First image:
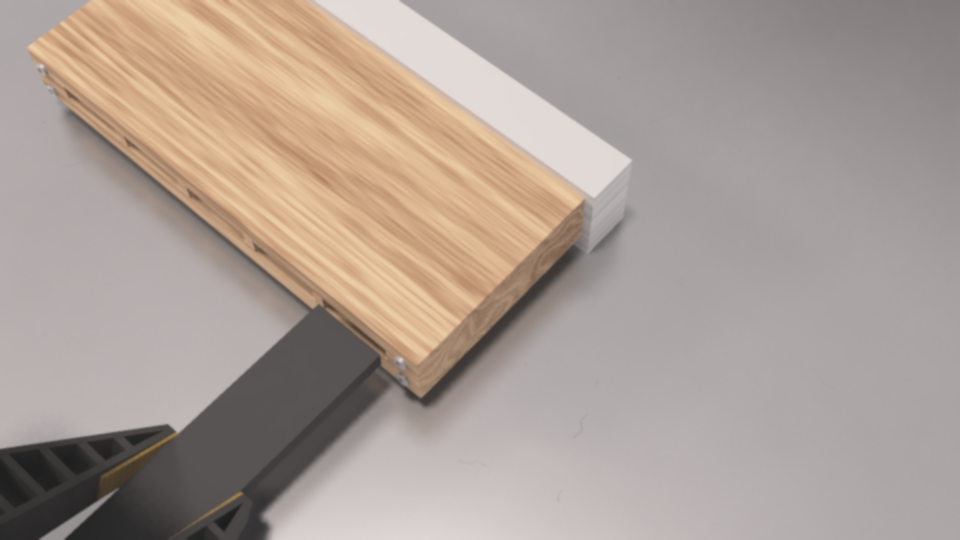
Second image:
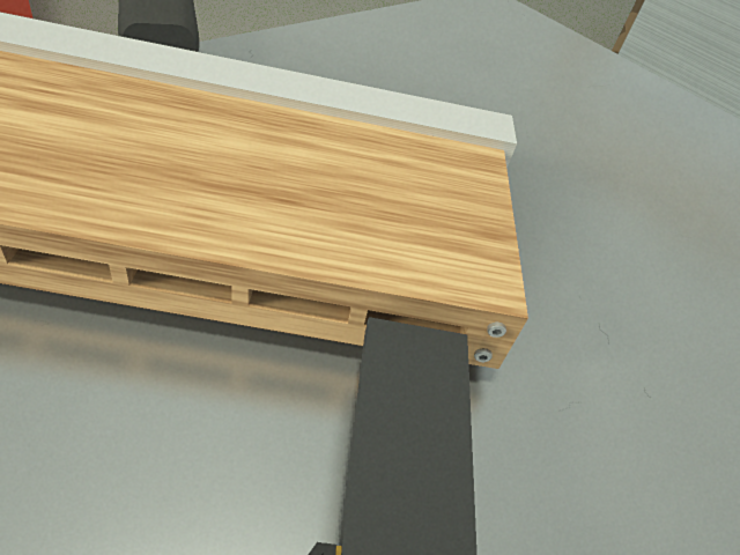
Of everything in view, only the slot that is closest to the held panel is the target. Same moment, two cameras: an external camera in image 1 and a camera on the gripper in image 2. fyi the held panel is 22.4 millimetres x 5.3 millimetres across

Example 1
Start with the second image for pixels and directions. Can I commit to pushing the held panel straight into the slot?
Yes. It's lined up and straight, so push it straight in.
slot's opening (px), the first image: [354, 329]
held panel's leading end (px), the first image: [350, 333]
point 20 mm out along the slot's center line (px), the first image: [299, 381]
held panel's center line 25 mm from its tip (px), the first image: [280, 399]
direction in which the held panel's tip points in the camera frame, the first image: [0.66, -0.65, 0.37]
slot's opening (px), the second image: [415, 327]
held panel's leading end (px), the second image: [415, 332]
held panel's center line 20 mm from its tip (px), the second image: [412, 410]
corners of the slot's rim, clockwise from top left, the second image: [367, 309], [468, 327], [461, 343], [363, 326]
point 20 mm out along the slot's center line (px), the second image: [412, 403]
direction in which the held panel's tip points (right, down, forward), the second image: [0.09, -0.71, 0.70]
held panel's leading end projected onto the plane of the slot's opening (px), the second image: [415, 327]
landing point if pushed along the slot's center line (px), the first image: [354, 329]
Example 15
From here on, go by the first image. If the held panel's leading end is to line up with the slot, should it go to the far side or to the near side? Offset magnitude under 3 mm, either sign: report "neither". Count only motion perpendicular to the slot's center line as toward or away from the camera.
neither
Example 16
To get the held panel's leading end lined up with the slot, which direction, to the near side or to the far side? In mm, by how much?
0 mm
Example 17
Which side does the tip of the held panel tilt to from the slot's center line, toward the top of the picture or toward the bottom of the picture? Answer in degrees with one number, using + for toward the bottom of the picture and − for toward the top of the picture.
0
